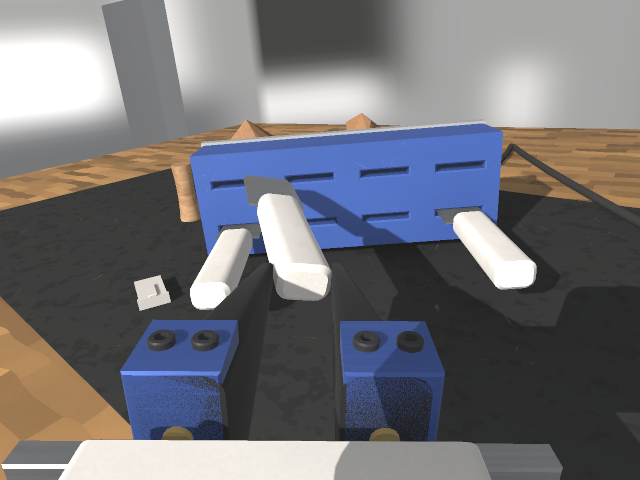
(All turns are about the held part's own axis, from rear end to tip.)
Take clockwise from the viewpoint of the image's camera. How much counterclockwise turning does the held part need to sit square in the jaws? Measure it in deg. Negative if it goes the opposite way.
11
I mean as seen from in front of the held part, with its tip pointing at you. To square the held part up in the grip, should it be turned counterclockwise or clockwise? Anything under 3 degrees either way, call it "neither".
clockwise
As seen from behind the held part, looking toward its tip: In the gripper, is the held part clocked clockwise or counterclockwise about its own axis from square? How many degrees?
clockwise, 11 degrees
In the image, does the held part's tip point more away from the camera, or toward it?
away
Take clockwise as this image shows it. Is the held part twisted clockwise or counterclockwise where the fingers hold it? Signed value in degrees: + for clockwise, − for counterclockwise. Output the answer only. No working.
11
